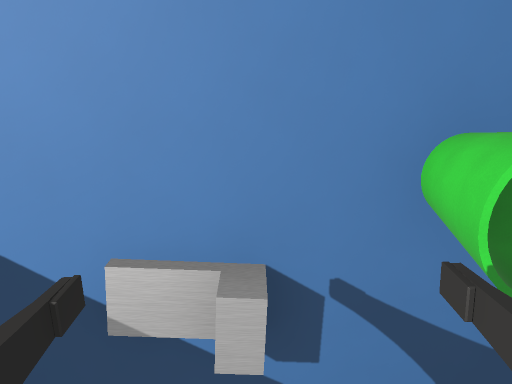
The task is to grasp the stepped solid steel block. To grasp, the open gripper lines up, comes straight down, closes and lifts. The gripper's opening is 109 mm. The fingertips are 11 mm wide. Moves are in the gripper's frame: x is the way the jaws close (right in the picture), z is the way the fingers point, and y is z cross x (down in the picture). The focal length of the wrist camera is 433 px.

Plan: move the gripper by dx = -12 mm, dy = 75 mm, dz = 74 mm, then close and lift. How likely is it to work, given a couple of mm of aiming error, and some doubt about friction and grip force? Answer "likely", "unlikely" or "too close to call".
unlikely

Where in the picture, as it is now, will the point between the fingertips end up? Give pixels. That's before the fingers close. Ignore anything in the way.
[239, 351]

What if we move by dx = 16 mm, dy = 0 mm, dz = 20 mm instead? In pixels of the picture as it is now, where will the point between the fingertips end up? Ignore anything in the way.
[306, 256]

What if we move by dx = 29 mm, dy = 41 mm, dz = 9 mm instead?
[347, 377]

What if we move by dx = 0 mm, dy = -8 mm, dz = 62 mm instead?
[258, 202]

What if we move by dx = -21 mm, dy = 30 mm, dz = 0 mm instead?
[199, 370]

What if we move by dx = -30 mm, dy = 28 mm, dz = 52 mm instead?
[193, 290]

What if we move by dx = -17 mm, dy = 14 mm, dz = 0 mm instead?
[210, 325]

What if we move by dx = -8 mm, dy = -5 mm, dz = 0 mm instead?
[235, 268]

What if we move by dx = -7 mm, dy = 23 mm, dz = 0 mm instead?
[243, 351]
